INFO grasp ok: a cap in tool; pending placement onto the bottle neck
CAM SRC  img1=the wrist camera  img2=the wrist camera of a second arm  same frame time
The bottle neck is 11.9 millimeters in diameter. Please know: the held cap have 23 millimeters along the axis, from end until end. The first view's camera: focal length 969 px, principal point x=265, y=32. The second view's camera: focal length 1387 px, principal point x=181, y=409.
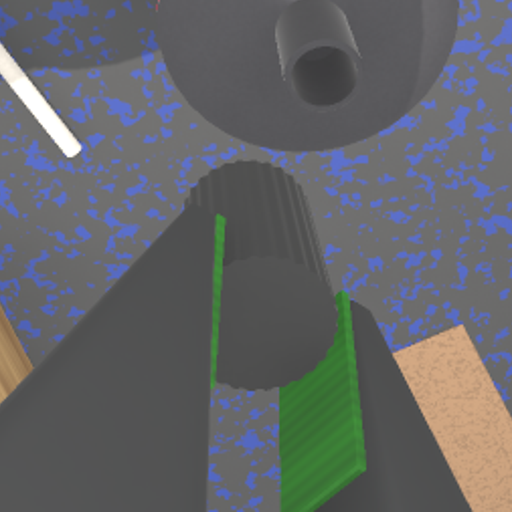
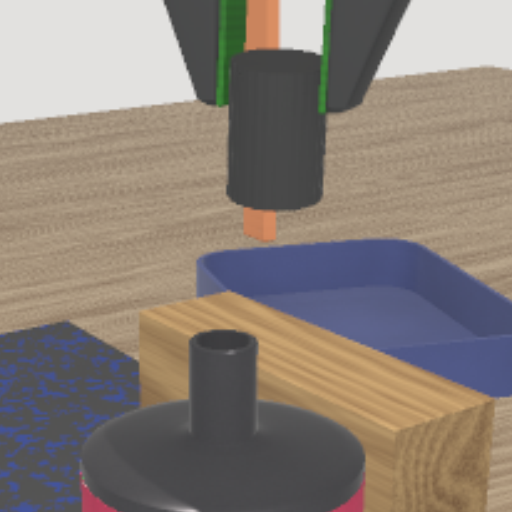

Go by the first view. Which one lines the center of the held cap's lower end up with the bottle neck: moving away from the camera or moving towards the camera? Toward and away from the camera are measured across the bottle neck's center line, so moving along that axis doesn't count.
Towards
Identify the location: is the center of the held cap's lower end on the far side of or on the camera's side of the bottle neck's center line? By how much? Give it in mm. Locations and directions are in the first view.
Far side, 7.0 mm
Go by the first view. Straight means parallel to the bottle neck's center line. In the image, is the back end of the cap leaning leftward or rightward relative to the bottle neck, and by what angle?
Rightward, 2°
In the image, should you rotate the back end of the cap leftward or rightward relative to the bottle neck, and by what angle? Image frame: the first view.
Leftward, 2°
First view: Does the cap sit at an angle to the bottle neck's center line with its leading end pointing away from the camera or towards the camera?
Away
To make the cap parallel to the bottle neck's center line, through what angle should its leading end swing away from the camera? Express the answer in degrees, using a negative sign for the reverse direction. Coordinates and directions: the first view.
-6
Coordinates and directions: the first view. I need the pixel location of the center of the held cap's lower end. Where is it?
x=246, y=218
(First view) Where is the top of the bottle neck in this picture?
x=324, y=76
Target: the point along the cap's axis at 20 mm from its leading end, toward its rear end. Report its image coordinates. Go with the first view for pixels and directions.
x=258, y=307
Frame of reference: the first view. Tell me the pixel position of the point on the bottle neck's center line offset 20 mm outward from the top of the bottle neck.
x=343, y=145
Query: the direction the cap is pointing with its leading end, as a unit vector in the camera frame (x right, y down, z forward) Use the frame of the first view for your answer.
[-0.09, -0.30, 0.95]
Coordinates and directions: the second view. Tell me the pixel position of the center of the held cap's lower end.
x=274, y=194
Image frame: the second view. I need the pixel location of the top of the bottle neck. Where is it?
x=223, y=340
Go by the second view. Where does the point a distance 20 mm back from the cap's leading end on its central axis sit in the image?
x=279, y=80
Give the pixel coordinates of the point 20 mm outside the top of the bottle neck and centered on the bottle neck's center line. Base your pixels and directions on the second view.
x=224, y=226
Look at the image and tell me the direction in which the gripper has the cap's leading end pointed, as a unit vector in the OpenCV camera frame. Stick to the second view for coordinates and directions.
[-0.01, 0.88, 0.48]
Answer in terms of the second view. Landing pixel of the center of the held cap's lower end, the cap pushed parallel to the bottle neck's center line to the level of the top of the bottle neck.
x=272, y=316
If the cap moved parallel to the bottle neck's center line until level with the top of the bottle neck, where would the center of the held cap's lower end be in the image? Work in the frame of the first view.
x=239, y=133
